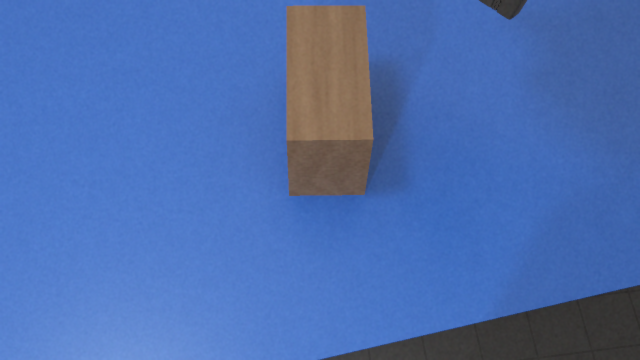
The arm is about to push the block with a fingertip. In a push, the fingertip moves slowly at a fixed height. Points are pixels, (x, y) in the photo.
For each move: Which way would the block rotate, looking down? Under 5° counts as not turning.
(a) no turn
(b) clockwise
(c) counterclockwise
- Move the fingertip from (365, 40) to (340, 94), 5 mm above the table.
a
